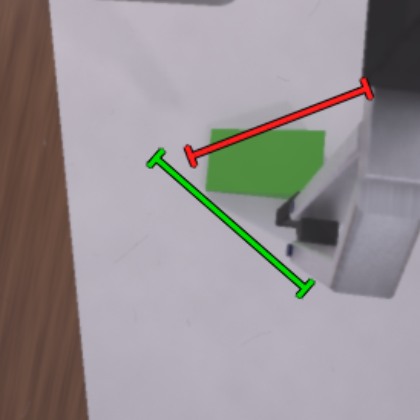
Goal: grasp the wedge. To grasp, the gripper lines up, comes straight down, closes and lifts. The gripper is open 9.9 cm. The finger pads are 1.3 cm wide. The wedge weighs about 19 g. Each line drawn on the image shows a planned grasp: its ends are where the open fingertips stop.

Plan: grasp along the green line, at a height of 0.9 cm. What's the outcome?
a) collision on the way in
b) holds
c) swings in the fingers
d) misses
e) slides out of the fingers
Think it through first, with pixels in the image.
Open fingertips: (155, 158) and (305, 288)
Way in: clear.
Between the pads: nothing. They close 0.6 cm short of it.
Answer: d
